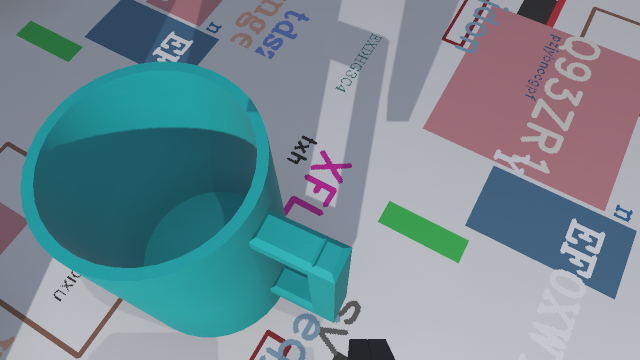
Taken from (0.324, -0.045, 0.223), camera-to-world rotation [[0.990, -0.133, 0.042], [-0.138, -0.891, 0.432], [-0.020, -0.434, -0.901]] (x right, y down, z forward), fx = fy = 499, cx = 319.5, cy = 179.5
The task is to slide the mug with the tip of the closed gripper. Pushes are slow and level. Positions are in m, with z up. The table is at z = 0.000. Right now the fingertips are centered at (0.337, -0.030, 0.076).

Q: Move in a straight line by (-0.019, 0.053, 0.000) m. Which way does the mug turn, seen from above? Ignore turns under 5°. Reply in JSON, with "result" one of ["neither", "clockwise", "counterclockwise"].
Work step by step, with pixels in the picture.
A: The push goes from (367, 350) to (281, 190).
In the picture, it goes mostly up.
The center of mass is at (207, 232). Projected to the push's height, it's at (184, 197).
The push's line passes right of the center of mass.
Pushing up, right of the center of mass, turns it counterclockwise.
Answer: {"result": "counterclockwise"}
